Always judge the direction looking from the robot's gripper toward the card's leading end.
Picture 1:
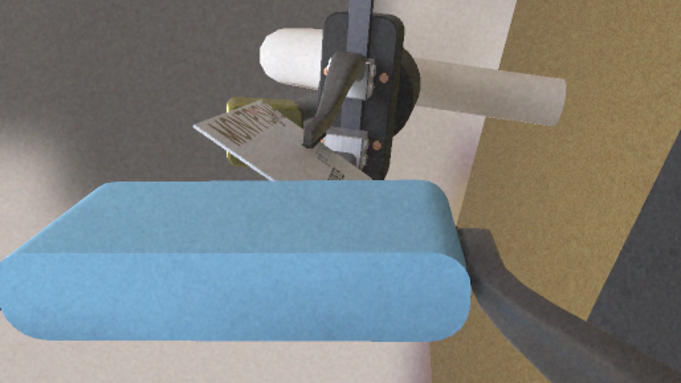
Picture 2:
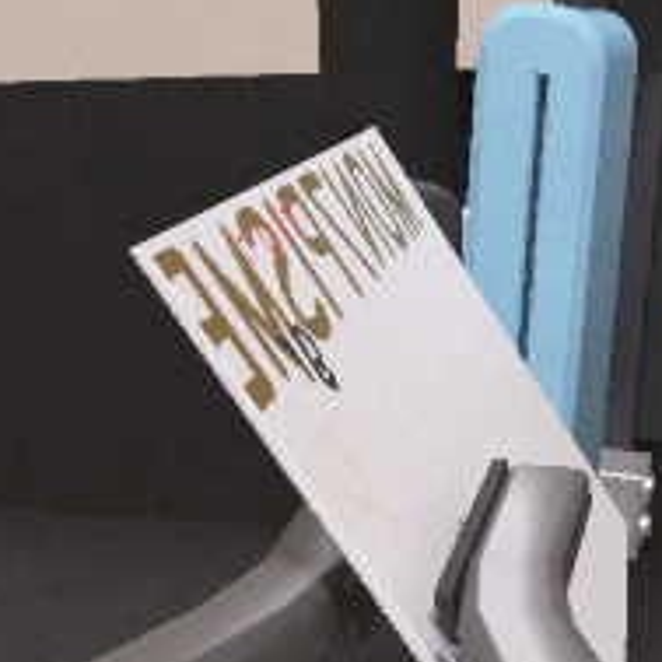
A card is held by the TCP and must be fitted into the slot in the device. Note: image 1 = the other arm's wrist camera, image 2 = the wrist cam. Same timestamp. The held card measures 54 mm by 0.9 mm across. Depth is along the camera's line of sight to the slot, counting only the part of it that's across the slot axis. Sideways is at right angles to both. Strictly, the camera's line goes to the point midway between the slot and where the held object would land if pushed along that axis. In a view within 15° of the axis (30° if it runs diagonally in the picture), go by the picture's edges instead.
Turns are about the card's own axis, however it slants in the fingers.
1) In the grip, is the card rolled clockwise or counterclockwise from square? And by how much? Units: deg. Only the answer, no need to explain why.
counterclockwise, 30°
